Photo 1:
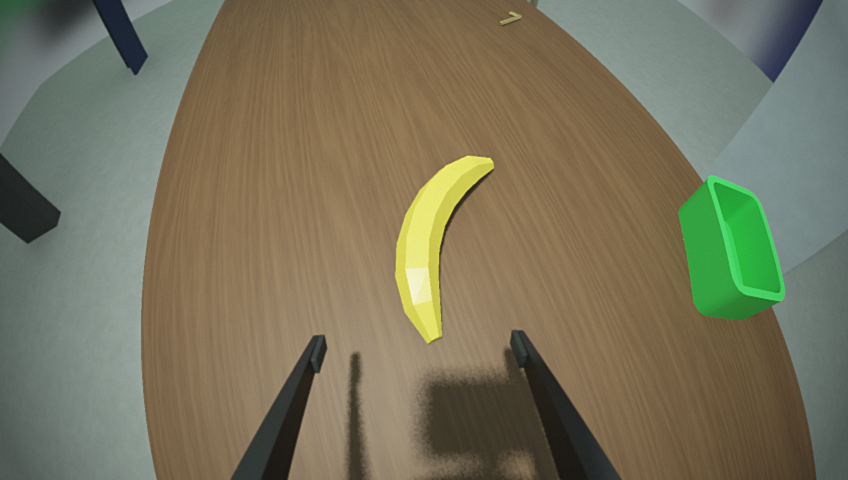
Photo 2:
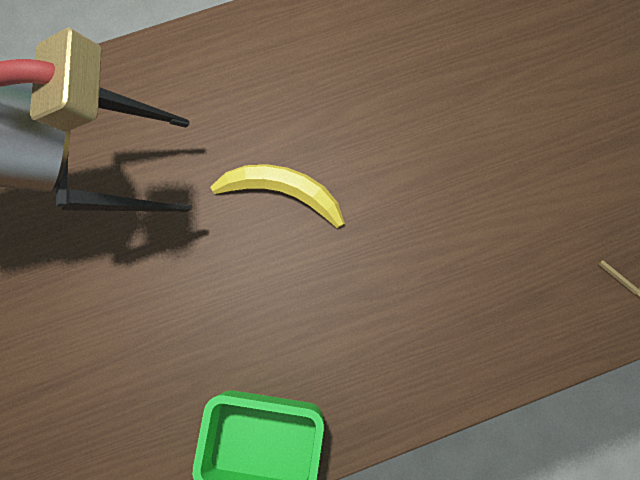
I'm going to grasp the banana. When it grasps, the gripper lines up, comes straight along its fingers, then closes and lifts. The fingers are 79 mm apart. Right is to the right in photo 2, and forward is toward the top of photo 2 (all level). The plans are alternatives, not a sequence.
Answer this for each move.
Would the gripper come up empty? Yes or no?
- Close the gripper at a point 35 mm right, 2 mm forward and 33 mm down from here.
Yes
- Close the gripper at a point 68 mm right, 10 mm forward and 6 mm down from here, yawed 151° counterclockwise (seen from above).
Yes
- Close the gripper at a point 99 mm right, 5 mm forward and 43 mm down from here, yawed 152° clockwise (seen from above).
Yes
